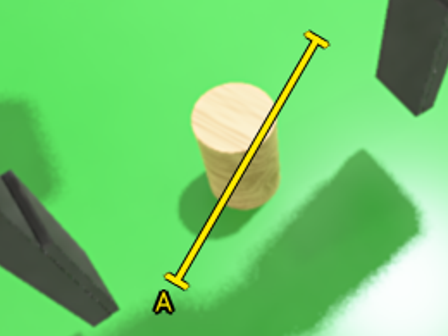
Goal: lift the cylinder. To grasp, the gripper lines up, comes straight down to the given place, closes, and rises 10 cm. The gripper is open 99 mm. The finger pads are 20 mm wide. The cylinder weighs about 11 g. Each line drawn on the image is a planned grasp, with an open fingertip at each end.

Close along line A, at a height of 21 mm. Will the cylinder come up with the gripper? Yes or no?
Yes
